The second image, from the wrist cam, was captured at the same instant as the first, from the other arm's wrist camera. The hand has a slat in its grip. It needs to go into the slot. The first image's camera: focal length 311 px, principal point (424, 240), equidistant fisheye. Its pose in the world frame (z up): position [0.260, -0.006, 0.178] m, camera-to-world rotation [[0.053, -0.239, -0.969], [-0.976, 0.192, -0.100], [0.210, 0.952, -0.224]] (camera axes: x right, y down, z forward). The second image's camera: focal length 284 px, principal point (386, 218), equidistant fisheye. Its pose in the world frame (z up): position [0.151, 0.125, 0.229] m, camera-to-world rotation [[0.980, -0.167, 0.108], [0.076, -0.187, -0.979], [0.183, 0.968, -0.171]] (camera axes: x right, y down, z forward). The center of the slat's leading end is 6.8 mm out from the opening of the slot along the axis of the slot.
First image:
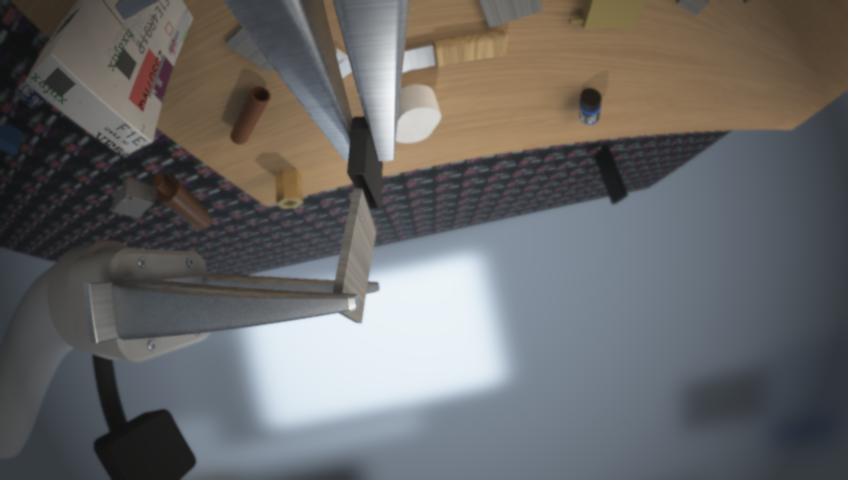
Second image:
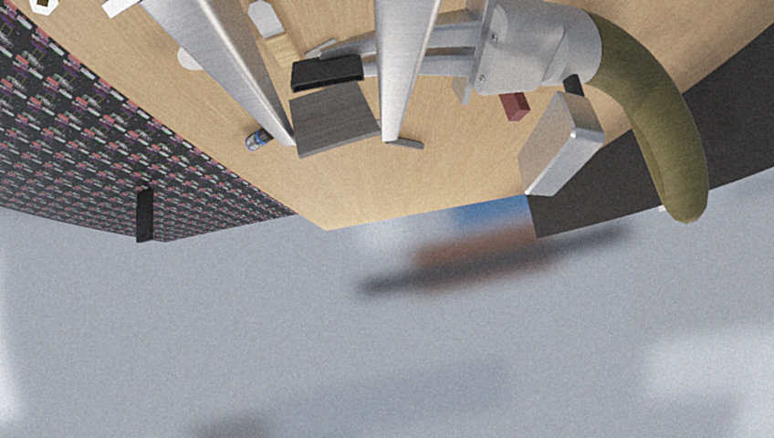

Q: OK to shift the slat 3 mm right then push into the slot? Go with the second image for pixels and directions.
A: No. Swing the slat's rear end 9 degrees left and 7 degrees away from the camera, pivoting on its leading end. Then make that move, and push it straight in.
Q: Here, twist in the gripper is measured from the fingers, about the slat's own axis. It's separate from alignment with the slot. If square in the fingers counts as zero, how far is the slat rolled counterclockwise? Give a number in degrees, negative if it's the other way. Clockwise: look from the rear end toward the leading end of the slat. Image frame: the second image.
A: 2
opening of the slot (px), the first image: (366, 193)
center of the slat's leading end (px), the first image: (366, 212)
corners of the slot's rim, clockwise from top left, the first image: (350, 174), (362, 174), (378, 208), (369, 208)
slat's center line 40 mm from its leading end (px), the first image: (349, 312)
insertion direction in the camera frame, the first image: [-0.01, -0.98, 0.20]
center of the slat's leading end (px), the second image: (322, 91)
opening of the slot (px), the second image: (327, 82)
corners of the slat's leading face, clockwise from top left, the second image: (288, 99), (356, 80), (356, 84), (290, 104)
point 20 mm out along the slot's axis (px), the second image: (328, 107)
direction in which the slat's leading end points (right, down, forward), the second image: [-0.32, -0.83, 0.45]
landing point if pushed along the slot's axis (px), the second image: (322, 83)
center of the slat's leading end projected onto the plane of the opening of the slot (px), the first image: (367, 196)
